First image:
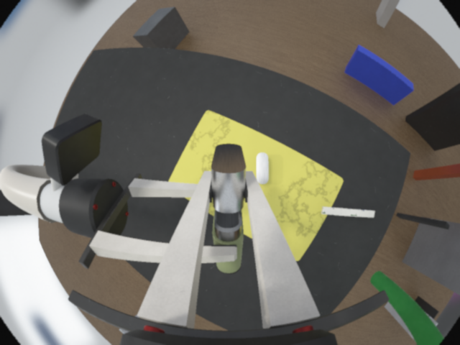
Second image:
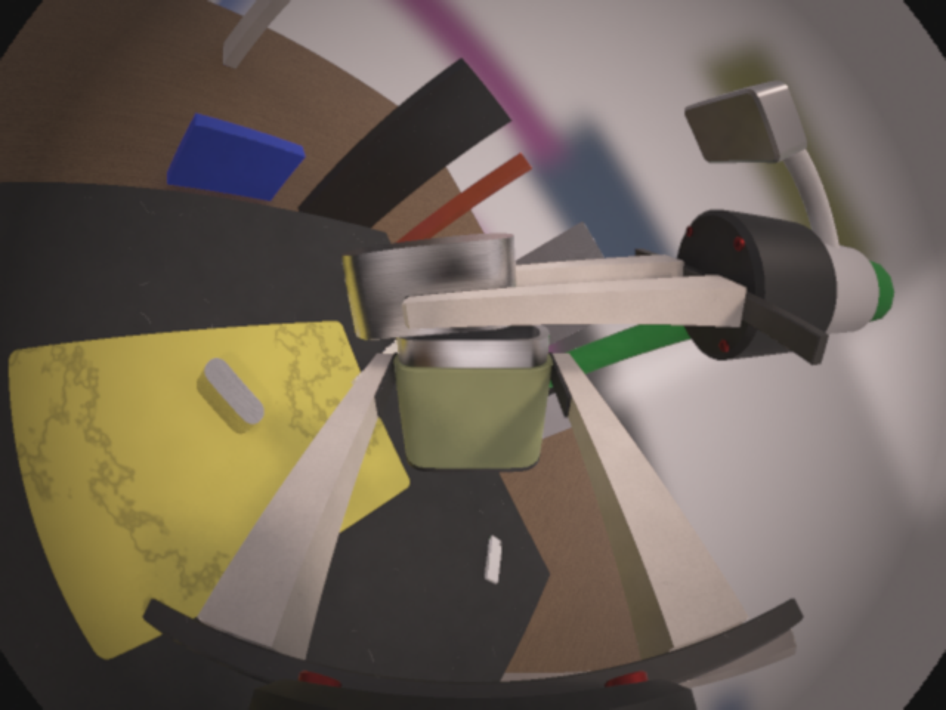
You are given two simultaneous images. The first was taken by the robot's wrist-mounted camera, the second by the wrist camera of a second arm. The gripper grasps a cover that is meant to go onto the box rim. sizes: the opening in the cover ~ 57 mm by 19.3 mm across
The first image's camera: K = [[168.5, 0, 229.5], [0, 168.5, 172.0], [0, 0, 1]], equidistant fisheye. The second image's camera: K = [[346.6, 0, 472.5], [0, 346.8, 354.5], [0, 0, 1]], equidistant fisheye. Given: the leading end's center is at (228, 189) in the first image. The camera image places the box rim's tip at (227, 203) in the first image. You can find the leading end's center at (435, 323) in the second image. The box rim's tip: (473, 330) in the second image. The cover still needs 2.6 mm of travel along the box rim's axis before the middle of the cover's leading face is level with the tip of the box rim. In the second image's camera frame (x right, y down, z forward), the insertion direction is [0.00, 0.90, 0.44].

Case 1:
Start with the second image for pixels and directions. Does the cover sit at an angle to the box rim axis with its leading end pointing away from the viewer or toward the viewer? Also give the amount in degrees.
0.9° toward
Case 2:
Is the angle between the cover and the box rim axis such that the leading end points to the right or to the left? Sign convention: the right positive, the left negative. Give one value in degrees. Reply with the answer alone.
4.7
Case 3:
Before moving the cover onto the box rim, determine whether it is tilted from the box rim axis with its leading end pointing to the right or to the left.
right
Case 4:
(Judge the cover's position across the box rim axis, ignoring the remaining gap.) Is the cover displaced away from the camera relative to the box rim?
Yes
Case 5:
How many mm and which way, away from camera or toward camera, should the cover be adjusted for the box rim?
1 mm toward the camera.
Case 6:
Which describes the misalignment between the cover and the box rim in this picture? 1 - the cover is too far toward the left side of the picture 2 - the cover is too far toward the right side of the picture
1
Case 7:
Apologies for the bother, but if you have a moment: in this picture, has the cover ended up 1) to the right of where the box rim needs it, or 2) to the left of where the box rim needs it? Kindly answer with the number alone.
2
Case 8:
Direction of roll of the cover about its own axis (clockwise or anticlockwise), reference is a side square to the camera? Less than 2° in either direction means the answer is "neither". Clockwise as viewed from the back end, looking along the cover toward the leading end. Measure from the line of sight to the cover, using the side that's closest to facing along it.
clockwise
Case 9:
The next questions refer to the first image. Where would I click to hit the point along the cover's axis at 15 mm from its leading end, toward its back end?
(228, 173)
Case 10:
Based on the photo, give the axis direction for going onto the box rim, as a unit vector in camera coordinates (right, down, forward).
[0.00, 0.86, 0.52]
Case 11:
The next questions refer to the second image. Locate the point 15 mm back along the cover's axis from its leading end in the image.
(430, 283)
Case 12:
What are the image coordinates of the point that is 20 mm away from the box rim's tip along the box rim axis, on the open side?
(473, 276)
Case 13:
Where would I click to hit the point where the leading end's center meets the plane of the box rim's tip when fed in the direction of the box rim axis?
(435, 330)
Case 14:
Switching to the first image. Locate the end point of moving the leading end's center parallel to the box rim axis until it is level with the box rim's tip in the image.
(228, 192)
